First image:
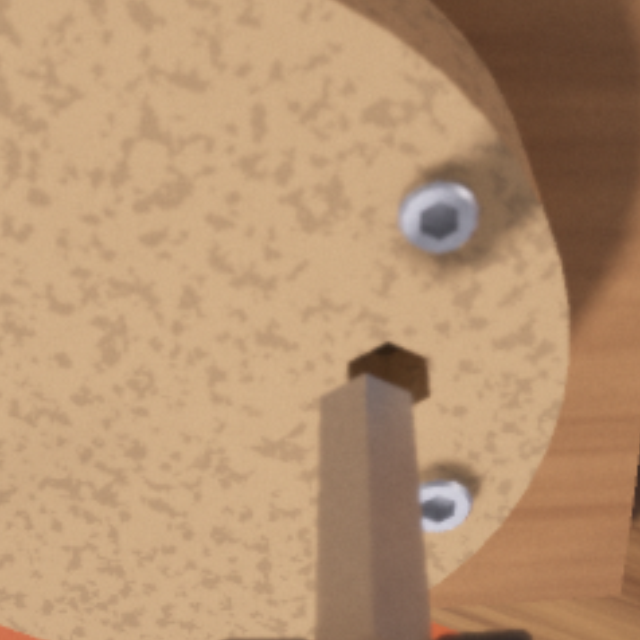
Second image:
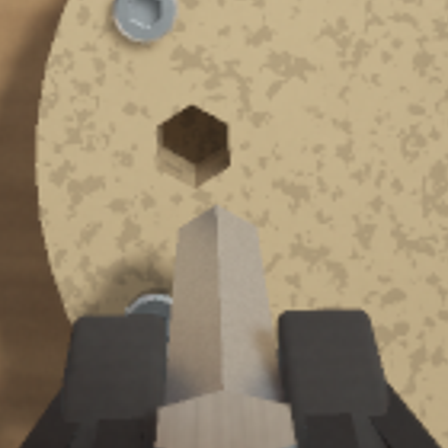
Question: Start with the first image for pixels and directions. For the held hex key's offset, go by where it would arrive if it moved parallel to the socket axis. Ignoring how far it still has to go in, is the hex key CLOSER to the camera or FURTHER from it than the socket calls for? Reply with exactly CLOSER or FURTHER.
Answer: CLOSER

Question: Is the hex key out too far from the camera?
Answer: No

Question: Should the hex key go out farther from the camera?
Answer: Yes

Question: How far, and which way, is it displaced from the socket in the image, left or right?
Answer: 2 mm left
